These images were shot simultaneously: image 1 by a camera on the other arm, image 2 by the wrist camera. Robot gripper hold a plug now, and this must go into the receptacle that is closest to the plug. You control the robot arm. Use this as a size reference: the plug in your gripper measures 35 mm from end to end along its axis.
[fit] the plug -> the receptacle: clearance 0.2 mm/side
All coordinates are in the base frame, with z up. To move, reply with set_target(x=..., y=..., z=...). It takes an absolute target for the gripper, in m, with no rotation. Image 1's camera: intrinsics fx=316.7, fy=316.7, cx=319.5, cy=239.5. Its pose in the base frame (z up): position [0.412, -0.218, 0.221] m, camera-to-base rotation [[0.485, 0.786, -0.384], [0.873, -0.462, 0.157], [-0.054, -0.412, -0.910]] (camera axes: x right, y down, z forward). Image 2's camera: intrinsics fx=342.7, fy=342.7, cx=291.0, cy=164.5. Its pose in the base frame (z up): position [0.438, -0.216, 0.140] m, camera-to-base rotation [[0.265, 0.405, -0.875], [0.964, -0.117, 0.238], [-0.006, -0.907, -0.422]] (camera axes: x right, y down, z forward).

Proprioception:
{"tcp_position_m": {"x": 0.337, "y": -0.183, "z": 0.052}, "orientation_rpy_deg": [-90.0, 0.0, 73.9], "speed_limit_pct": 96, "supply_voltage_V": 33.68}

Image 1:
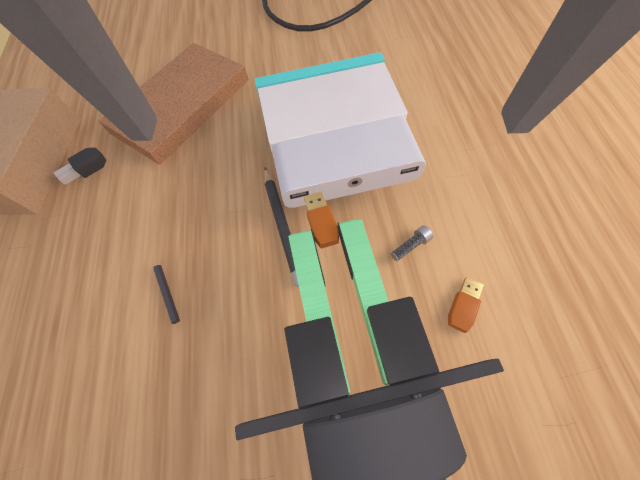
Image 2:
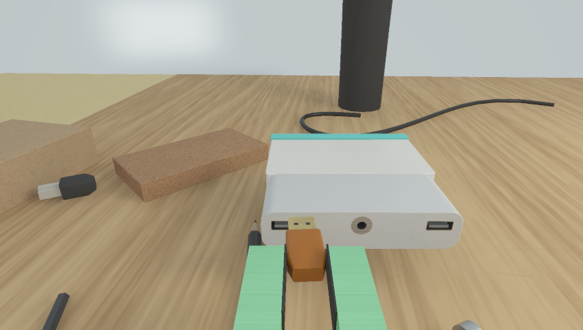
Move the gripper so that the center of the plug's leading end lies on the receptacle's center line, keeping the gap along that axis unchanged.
set_target(x=0.335, y=-0.191, z=0.044)
